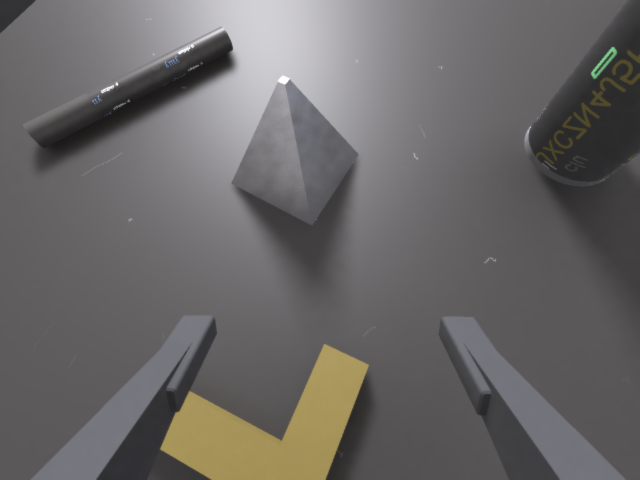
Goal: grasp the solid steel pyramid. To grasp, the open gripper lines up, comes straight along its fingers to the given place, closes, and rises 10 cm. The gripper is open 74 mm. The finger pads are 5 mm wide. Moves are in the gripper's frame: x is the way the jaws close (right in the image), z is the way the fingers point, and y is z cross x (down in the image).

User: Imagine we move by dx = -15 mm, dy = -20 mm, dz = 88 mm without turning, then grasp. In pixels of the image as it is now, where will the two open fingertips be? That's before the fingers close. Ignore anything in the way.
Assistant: (232, 199) and (367, 199)

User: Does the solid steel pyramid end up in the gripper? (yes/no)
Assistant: no

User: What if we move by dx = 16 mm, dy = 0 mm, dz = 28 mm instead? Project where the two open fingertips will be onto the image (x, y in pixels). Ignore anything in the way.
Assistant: (275, 284) and (457, 284)

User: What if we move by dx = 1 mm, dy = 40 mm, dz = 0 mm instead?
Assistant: (232, 415) and (429, 417)

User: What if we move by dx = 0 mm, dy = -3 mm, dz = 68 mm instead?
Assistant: (255, 242) and (399, 242)

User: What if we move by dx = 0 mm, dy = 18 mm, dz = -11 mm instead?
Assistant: (213, 391) and (442, 393)

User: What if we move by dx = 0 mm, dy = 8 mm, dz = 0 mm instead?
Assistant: (219, 345) and (436, 346)

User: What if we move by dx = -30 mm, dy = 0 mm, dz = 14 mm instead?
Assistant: (149, 302) and (347, 302)

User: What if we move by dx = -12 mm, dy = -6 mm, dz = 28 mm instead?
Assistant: (206, 270) and (389, 271)
